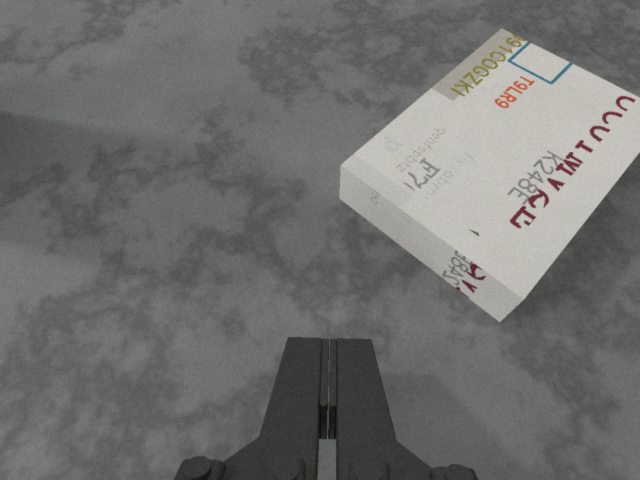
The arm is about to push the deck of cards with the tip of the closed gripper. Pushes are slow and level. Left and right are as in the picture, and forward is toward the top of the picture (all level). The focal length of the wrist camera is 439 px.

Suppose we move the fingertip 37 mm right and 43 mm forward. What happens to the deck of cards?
It slides along with almost no turn.

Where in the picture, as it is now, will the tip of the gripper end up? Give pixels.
[442, 218]

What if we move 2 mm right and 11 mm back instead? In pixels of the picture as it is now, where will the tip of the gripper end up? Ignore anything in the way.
[338, 395]

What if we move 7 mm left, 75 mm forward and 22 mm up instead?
[303, 96]

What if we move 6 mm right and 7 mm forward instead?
[350, 328]
